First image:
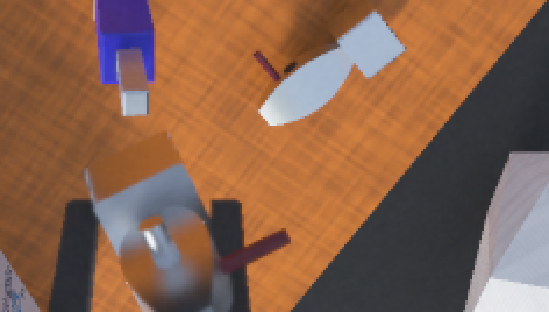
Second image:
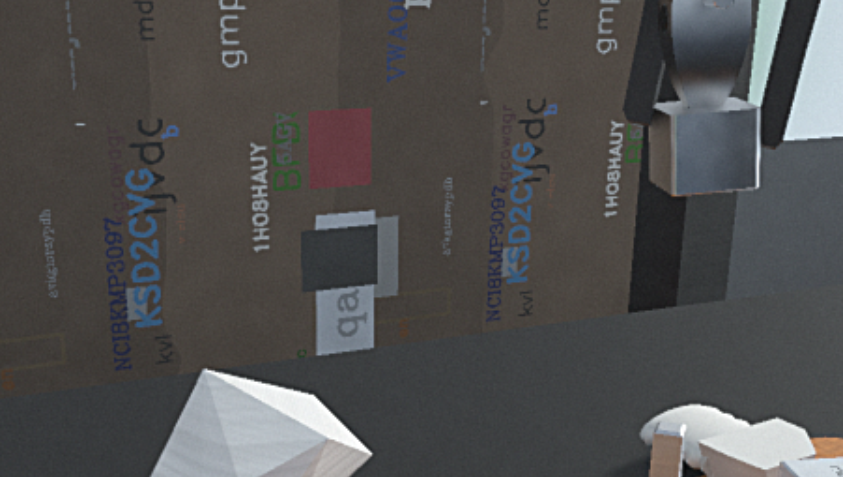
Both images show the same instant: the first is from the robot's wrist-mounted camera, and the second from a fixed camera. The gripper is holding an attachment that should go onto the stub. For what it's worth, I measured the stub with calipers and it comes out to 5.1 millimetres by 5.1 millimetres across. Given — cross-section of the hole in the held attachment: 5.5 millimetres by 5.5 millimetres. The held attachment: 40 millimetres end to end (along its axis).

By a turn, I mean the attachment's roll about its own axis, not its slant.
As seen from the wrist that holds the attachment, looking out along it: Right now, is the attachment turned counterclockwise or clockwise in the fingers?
Counterclockwise
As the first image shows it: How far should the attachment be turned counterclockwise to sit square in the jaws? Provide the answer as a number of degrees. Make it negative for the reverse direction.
-23.0
